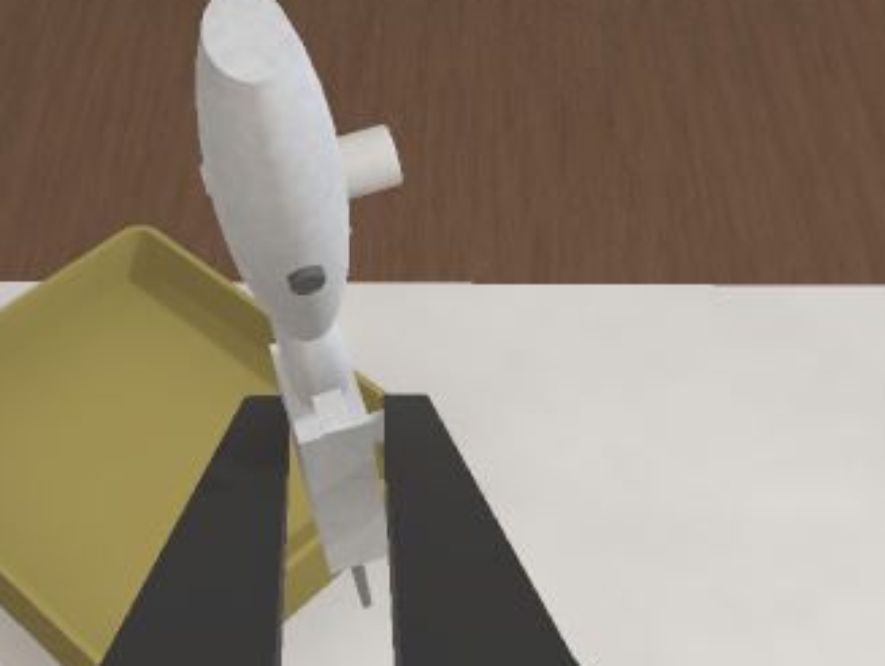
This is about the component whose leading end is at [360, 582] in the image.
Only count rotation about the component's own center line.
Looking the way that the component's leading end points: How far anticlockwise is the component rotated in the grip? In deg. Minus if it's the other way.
15.9
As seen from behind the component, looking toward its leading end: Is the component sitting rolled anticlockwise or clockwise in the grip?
Anticlockwise
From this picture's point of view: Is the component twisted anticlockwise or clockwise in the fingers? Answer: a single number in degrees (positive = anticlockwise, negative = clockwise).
15.9
